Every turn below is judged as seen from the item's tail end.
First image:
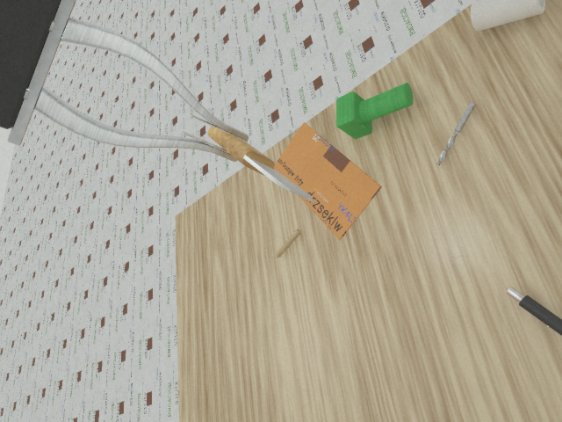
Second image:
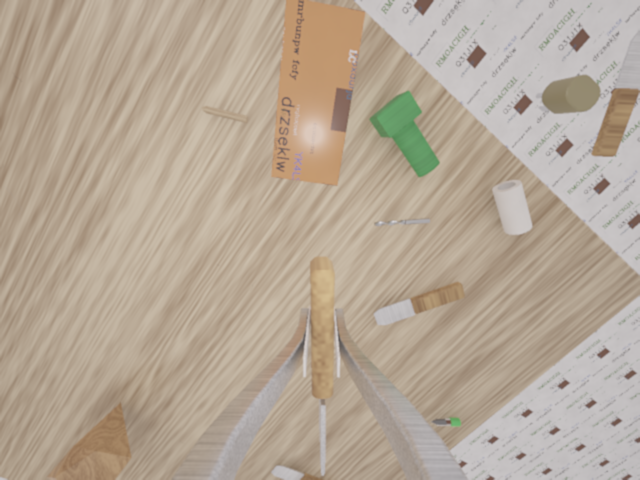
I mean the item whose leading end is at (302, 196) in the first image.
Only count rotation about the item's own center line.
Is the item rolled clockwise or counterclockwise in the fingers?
counterclockwise
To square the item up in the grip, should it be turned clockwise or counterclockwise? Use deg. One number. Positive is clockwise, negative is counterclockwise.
3.0
